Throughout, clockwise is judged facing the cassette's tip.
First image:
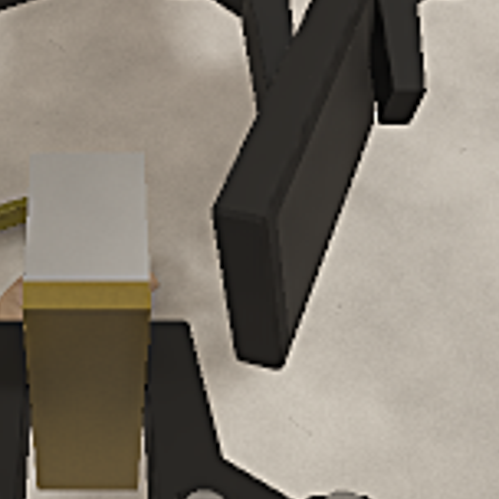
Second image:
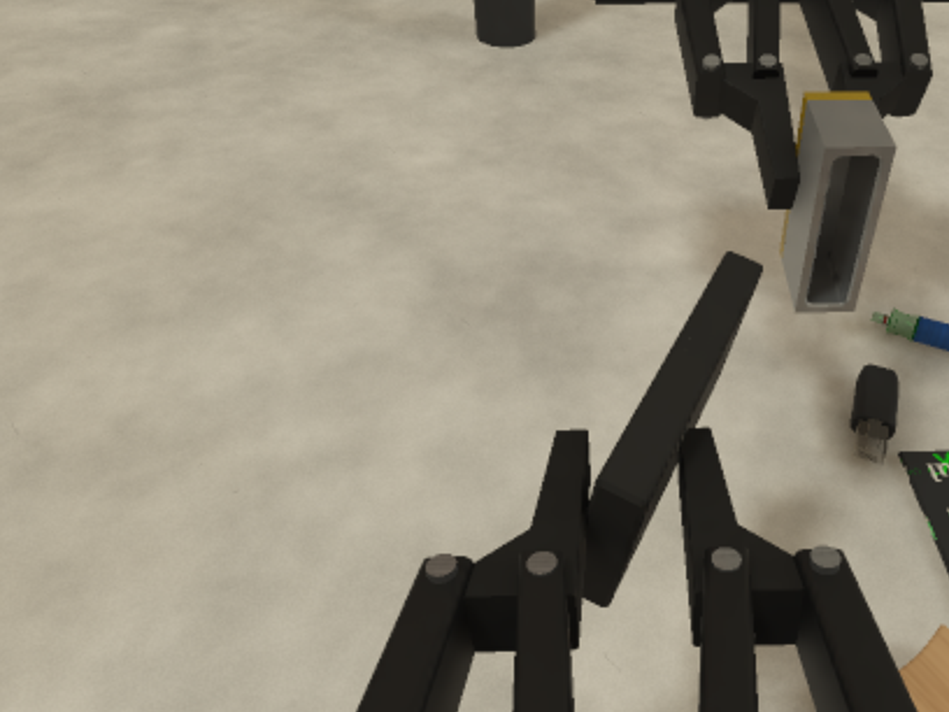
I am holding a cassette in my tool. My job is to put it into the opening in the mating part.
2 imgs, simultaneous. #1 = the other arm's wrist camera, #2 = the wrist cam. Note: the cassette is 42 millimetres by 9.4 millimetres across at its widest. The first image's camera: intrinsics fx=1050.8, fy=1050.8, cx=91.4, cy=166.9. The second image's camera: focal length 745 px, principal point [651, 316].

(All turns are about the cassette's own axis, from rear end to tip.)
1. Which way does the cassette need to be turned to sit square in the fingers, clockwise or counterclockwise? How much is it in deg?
11.9 deg clockwise
